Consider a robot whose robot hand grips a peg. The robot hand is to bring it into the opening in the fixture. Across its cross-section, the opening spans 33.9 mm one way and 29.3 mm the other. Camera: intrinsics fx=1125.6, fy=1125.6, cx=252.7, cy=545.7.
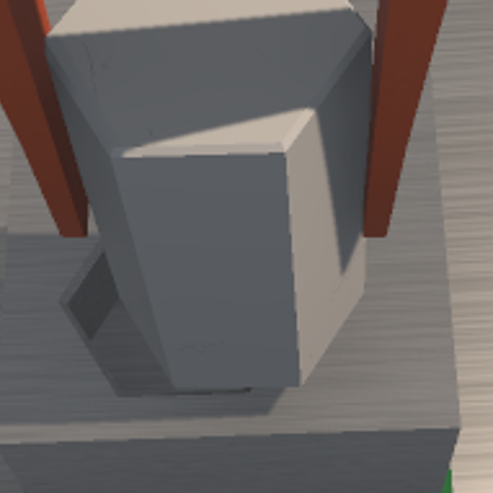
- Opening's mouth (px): [183, 295]
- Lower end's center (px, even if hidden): [241, 296]
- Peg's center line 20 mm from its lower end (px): [227, 201]
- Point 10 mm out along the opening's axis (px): [175, 255]
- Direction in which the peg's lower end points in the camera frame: [0.07, 0.37, 0.93]
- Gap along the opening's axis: 6 mm
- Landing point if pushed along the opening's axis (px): [243, 319]

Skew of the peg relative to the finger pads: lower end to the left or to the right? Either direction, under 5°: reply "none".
none

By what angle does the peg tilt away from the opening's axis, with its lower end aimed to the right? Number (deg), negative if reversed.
1

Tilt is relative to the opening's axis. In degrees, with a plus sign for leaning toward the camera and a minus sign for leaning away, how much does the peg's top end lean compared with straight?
-3°

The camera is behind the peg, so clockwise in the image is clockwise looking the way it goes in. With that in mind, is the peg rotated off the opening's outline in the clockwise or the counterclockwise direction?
It's rotated off in the clockwise direction.

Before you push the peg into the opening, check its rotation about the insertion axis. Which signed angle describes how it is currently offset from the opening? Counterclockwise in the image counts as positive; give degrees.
-2°

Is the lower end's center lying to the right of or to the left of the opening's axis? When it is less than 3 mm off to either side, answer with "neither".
Right

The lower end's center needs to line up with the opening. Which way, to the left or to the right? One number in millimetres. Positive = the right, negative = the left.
-8

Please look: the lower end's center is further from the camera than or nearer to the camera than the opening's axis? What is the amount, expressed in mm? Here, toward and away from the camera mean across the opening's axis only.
Nearer, 5 mm
